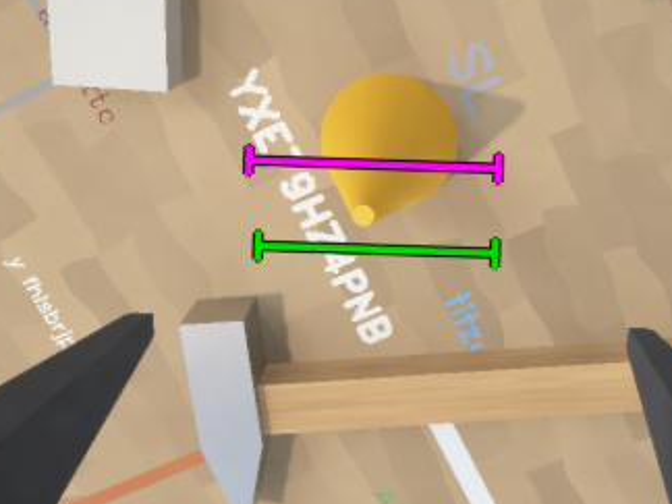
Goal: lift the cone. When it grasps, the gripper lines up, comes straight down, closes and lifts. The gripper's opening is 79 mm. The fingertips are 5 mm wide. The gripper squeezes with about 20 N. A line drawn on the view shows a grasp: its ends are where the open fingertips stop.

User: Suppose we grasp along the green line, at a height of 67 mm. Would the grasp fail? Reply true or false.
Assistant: true
